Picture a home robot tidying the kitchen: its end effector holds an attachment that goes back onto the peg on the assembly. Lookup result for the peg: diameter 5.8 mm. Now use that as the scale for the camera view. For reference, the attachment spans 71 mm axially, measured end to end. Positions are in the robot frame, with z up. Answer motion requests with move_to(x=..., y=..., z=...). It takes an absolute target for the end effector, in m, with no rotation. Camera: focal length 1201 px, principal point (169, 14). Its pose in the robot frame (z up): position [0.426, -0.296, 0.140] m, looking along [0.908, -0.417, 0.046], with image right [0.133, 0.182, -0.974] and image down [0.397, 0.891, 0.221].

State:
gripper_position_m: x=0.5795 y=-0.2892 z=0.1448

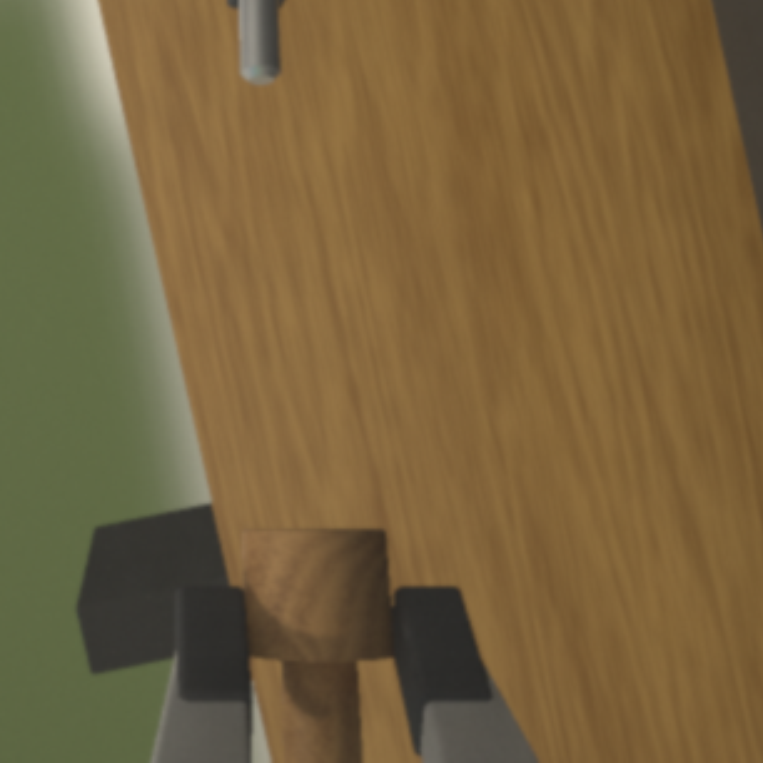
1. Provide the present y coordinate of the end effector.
-0.2892 m
